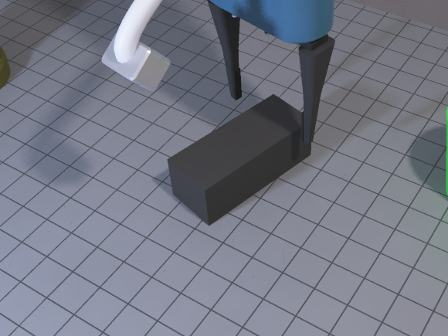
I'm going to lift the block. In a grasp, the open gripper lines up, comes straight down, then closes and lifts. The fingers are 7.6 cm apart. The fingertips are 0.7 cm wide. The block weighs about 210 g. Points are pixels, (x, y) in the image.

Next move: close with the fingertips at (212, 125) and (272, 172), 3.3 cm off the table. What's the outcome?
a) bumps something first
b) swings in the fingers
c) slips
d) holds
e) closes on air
d
